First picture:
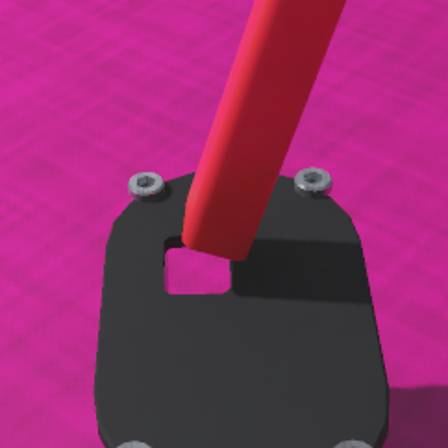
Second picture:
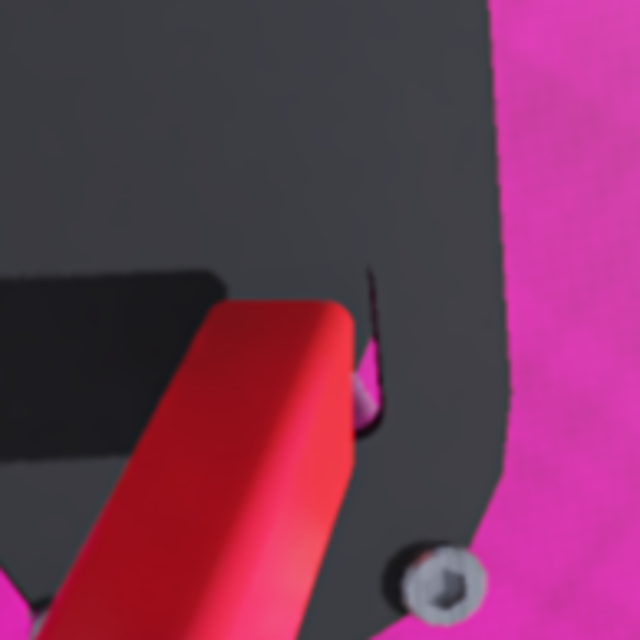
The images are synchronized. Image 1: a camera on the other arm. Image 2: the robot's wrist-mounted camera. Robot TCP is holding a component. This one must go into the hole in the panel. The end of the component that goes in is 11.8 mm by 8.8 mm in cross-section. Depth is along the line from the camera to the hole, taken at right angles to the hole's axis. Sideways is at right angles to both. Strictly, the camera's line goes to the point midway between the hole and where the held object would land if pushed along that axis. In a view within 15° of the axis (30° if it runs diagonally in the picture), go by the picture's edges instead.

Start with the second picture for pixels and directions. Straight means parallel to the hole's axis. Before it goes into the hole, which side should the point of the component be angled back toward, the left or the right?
It should be angled back toward the left.
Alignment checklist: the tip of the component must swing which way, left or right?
left
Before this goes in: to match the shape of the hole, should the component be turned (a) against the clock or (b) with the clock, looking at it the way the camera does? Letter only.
a
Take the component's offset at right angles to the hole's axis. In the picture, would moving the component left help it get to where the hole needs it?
No
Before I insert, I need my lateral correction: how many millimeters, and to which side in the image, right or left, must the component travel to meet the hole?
2 mm, right
